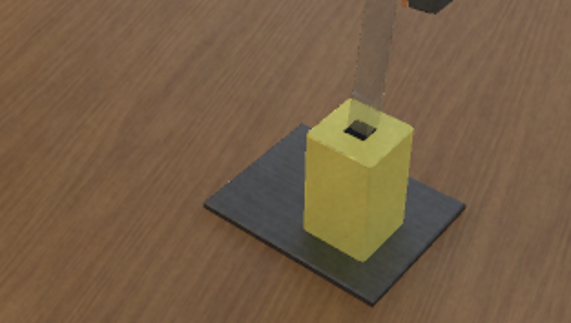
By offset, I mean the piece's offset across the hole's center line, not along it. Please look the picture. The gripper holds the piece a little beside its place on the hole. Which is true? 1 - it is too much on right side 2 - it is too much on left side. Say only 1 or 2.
1
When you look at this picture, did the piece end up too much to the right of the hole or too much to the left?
right
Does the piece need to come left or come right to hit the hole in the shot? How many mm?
Left, 0.6 mm
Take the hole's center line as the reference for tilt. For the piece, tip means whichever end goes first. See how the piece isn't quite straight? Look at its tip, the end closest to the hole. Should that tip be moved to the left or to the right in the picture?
Right
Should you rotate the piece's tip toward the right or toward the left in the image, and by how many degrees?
Toward the right, 3°
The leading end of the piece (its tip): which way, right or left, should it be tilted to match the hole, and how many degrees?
Right, 3°
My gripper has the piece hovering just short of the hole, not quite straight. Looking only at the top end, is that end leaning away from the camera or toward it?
Toward the camera.
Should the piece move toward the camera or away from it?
toward
